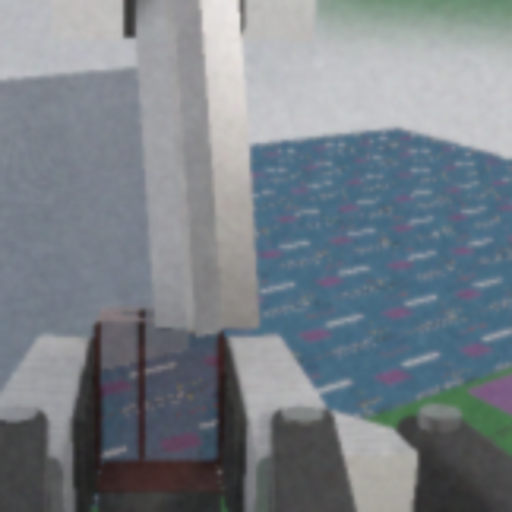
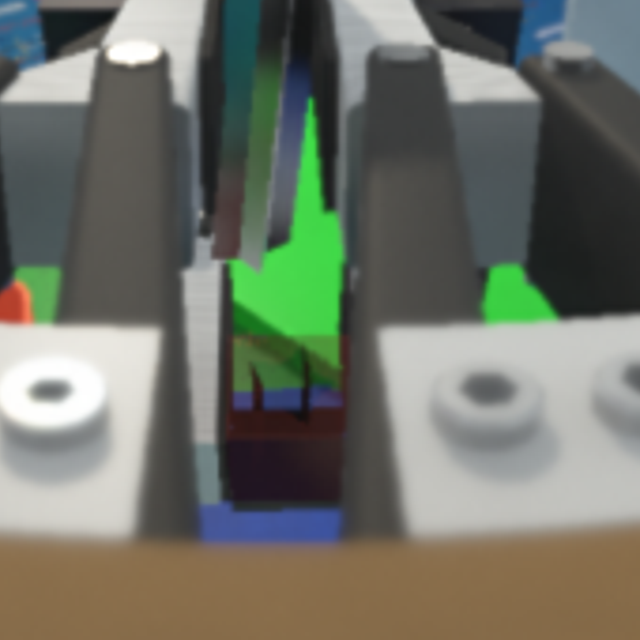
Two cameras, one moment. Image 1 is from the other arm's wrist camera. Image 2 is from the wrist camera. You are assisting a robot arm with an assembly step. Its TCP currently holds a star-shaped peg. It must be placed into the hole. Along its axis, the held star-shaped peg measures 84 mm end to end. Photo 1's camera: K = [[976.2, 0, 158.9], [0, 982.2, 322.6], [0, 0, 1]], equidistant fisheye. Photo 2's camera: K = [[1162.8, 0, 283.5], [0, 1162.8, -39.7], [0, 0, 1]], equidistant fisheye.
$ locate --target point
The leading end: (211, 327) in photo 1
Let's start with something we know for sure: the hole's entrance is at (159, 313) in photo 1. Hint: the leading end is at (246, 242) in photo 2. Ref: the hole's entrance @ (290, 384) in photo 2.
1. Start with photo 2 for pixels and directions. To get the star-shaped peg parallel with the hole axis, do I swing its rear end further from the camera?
no
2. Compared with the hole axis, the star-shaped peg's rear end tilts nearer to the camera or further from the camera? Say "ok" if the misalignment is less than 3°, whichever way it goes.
ok
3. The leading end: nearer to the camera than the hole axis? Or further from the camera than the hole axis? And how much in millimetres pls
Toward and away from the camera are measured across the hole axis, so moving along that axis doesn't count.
further, 23.2 mm
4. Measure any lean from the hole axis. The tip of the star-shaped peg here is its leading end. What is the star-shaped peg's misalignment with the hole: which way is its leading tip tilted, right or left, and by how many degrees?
Left, 4.0 degrees
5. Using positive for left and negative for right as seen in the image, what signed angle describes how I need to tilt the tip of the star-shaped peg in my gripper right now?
-4.0°
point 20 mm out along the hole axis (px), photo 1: (159, 167)
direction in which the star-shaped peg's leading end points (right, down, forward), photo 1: [0.07, 0.98, 0.16]
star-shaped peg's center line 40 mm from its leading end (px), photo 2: (264, 45)
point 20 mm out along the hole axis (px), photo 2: (291, 307)
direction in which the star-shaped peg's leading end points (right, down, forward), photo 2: [-0.08, 0.78, 0.63]
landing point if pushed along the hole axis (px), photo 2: (247, 247)
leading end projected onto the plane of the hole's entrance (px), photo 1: (211, 337)
